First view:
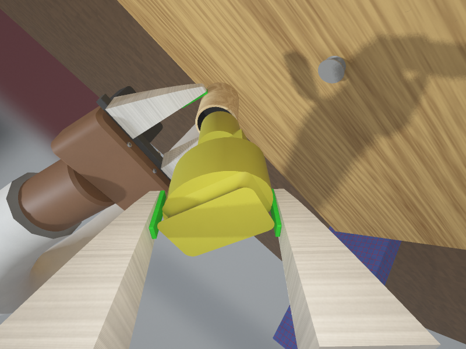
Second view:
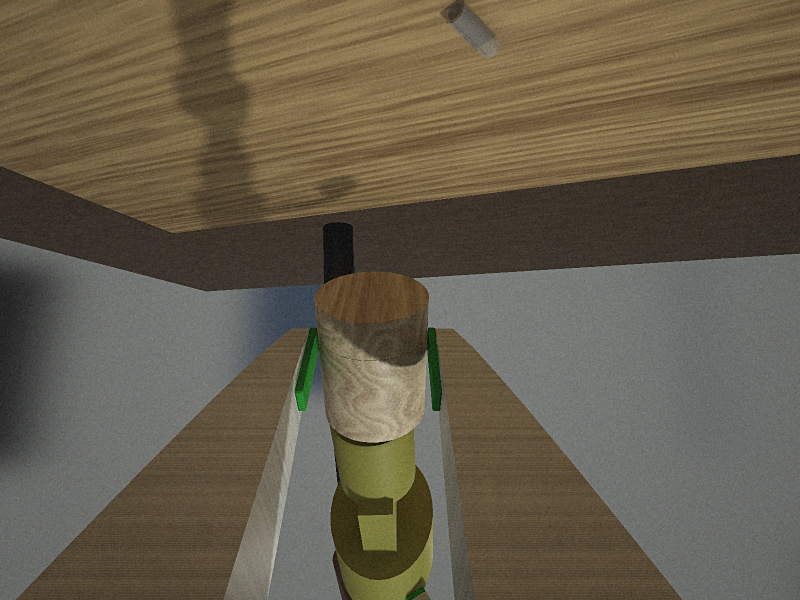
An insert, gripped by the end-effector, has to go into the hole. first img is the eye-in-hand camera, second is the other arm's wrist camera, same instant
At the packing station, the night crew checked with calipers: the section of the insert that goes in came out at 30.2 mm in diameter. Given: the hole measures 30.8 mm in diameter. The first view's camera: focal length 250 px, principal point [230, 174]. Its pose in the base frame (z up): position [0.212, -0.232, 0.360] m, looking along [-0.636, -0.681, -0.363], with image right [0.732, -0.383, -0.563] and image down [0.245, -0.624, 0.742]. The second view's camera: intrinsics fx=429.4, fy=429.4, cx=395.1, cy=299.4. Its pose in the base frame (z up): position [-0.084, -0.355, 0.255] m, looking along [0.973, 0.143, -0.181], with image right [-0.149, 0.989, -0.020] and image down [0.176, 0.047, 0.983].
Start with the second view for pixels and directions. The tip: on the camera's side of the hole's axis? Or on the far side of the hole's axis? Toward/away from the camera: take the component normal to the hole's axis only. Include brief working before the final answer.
The second view: tip at [370, 413], hole at [375, 406]
The first view: tip at [220, 128], hole at [216, 124]
Let g be the gap along the axis, d the offset away from the second view's camera, and s the offset to the right in the second view
s ≈ -1.5 mm
In the second view it looks 2.4 mm out along the axis: 0.75 g - 0.66 d = 2.4
In the first view it looks 3.6 mm across the axis (right is positive): 0.82 d - 0.57 s = 3.6
Solving: g = 6.1 mm, d = 3.3 mm
=> far side

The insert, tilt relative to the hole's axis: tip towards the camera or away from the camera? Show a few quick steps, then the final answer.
Tip at [370, 413]
50 mm back along its center line: [380, 496]
If it were straight, that would be at [374, 506]
The difference has a component of 9.2 px away from the camera
At about 2.1 px/mm, that's 9.2 / 2.1 = 4.4 mm
Its back end leans asin(4.4 / 50) = 5° that way, so its tip points towards the camera
=> towards

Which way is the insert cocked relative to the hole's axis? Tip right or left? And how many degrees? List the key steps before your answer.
Tip at [370, 413]
50 mm back along its center line: [380, 496]
If it were straight, that would be at [374, 506]
The difference has a component of 6.7 px right
At about 2.41 px/mm, that's 6.7 / 2.41 = 2.8 mm
Its back end leans asin(2.8 / 50) = 3° that way, so its tip points left
=> left, 3 degrees
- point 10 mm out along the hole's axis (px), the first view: [215, 131]
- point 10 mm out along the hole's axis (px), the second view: [375, 428]
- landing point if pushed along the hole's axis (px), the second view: [370, 400]
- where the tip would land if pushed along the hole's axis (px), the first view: [221, 124]
